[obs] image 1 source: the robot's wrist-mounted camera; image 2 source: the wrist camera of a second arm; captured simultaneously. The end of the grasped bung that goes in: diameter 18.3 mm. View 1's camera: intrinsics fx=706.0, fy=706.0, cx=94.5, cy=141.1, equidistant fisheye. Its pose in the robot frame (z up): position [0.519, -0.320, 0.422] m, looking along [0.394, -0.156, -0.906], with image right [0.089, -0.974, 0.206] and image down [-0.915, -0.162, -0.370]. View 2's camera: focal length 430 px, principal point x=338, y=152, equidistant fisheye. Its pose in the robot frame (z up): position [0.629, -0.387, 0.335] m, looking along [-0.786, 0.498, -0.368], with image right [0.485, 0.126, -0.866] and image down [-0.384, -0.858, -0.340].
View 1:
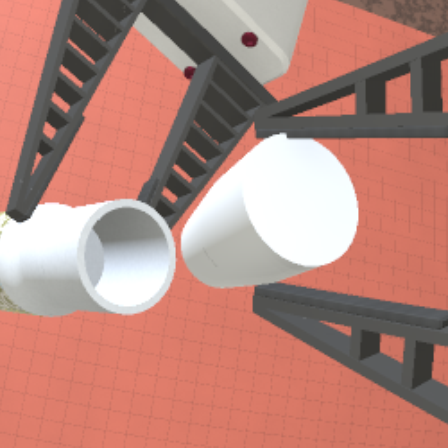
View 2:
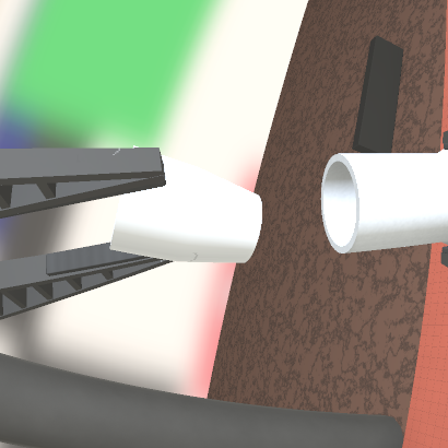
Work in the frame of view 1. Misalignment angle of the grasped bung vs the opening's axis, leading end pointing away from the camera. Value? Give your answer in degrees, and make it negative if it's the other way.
9

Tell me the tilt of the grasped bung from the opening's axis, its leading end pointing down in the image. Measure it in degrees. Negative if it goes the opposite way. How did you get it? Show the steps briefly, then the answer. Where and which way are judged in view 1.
Leading end at x=217, y=248
20 mm back along its center line: x=281, y=210
If it were straight, that would be at x=303, y=241
The difference has a component of 31.9 px up in the image
At about 6.91 px/mm, that's 31.9 / 6.91 = 4.6 mm
Its rear end leans asin(4.6 / 20) = 13° that way, so its leading end points down in the image
So: 13

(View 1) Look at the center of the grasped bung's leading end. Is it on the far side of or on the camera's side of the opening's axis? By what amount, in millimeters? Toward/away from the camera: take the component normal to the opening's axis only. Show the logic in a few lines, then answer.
View 1: leading end at x=217, y=248, opening at x=128, y=256
View 2: leading end at x=248, y=228, opening at x=338, y=203
Let g be the gap along the axis, d the offset away from view 1's camera, and s the offset downward in view 1
s ≈ -0.5 mm
In view 1 it looks 15.0 mm out along the axis: 0.52 g + 0.85 d = 15.0
In view 2 it looks 17.8 mm out along the axis: 0.92 g - 0.19 d + 0.33 s = 17.8
Solving: g = 20.6 mm, d = 5.1 mm
So: far side, 5.1 mm
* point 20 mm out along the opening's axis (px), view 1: x=192, y=253
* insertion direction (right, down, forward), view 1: [-0.48, 0.17, 0.86]
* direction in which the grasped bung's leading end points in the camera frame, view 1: [-0.31, 0.39, 0.87]
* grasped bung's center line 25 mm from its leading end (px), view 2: x=124, y=198
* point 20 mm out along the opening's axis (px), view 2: x=247, y=207
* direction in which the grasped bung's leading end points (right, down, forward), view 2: [0.85, 0.27, 0.45]
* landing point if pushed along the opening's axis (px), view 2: x=344, y=223
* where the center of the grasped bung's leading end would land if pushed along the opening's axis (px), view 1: x=150, y=252

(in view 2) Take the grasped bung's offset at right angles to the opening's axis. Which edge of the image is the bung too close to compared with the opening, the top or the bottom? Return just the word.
bottom

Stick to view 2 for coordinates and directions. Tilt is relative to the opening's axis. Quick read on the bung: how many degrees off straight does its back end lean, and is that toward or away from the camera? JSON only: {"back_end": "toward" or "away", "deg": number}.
{"back_end": "toward", "deg": 8}

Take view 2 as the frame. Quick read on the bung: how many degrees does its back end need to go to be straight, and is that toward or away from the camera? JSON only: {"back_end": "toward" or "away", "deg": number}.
{"back_end": "away", "deg": 8}
